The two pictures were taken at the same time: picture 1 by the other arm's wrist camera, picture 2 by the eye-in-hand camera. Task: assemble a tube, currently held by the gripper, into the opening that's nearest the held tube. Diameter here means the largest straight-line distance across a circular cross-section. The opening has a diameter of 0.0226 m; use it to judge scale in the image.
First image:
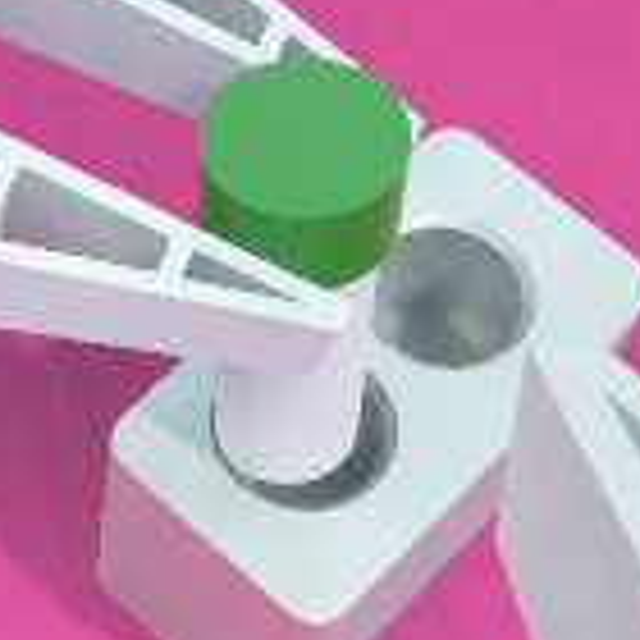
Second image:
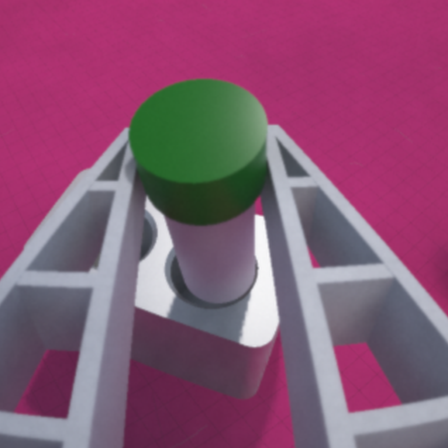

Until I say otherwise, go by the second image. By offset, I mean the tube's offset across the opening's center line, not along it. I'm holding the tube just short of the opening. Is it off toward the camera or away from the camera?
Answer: It's off toward the camera.
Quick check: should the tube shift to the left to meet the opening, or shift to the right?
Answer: It should shift to the left.
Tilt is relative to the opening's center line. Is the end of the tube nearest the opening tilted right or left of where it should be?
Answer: right
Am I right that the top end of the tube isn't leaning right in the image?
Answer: Yes
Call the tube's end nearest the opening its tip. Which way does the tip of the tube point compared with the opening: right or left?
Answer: Right
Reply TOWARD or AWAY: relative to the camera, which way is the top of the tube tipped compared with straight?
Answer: TOWARD
